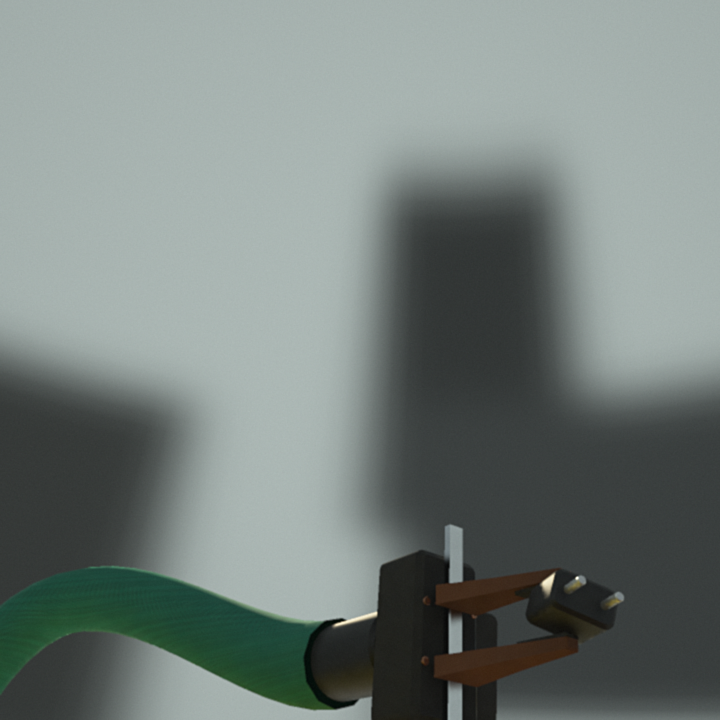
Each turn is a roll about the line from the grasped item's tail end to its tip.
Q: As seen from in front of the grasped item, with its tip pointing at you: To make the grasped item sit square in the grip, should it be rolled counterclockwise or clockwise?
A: counterclockwise

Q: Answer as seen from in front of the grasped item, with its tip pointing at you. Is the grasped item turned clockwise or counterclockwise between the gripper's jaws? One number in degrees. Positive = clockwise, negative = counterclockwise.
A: 17

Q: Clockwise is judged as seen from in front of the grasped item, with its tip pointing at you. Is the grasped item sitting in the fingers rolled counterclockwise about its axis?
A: no

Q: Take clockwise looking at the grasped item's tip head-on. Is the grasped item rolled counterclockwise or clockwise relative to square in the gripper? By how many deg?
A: clockwise, 17 deg
